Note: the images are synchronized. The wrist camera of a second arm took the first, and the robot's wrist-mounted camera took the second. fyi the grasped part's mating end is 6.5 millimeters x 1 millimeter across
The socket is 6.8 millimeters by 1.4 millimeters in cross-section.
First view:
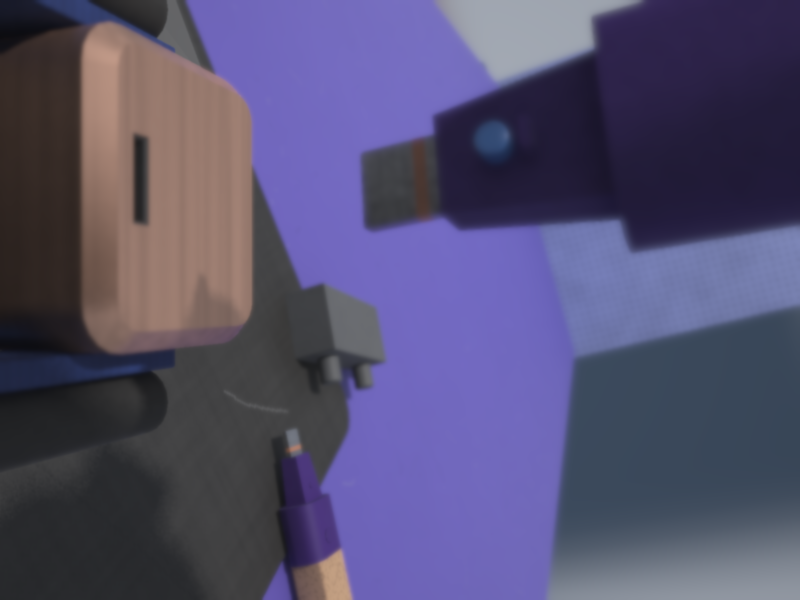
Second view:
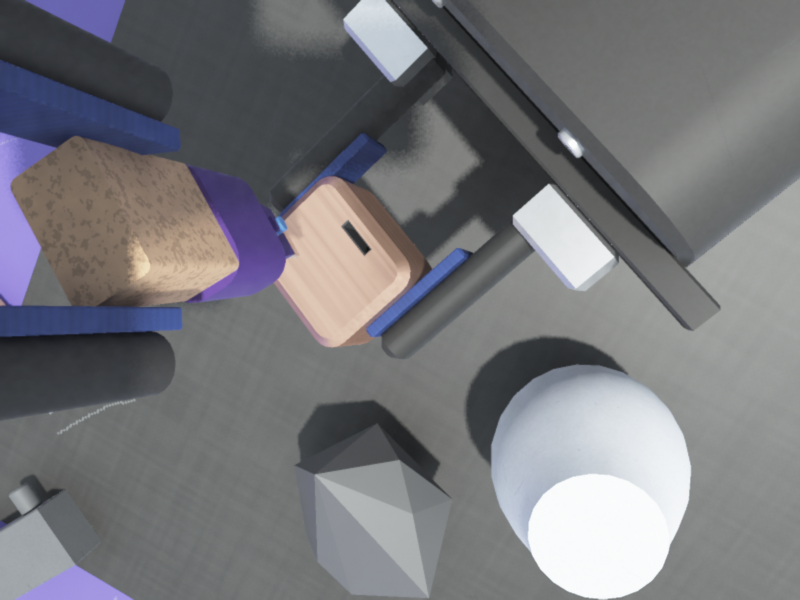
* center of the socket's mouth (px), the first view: (141, 179)
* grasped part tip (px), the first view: (364, 192)
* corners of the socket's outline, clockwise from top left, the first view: (135, 136), (146, 140), (146, 222), (135, 220)
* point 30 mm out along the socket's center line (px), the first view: (505, 155)
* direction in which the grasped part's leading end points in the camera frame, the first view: [-0.91, 0.15, 0.38]
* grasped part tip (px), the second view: (287, 239)
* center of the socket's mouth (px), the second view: (356, 237)
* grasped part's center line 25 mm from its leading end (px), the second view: (217, 234)
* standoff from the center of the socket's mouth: 17.9 mm
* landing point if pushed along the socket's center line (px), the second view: (334, 248)
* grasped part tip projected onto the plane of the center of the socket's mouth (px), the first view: (176, 202)
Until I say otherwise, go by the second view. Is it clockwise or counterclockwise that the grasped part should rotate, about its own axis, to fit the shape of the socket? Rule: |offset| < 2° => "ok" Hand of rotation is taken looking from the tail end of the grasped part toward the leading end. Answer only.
counterclockwise
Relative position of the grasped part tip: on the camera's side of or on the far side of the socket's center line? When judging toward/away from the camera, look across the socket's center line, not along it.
far side
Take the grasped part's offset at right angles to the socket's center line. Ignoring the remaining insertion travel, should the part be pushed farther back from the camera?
No.
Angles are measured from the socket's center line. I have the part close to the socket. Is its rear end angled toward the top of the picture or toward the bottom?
Bottom
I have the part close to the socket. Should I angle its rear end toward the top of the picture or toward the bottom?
Top
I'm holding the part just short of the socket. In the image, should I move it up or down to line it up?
up
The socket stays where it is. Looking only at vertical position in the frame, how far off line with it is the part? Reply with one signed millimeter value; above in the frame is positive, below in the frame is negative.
-2.9 mm
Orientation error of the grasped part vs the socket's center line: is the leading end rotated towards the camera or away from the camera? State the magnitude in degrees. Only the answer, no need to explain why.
9° away
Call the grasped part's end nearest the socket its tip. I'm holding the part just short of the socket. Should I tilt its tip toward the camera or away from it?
Toward the camera.
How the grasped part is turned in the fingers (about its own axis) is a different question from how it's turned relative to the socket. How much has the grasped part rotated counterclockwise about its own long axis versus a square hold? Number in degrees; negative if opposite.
28
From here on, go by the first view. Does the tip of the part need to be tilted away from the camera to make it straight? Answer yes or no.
no
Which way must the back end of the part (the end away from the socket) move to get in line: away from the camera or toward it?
Away from the camera
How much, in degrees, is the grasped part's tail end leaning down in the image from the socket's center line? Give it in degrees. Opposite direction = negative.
-9
